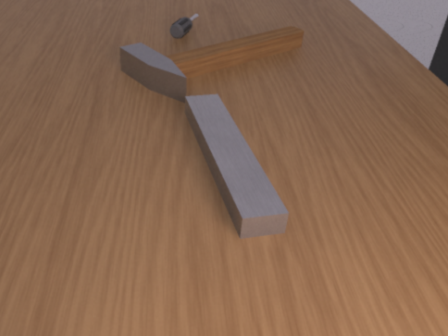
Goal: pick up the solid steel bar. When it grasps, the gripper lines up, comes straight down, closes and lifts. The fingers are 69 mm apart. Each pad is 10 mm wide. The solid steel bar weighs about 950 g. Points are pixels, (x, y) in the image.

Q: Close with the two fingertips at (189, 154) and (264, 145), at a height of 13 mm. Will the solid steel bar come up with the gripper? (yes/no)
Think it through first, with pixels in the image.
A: Way in: clear.
The fingers overlap it by 6 mm from their tips.
Width at the pads: 33 mm
Once gripped, the pads press on it head-on.
Weight: about 950 g
Center of mass: (226, 153), 0 mm horizontally from the middle of where it's gripped
The pads can hold that.
Answer: yes
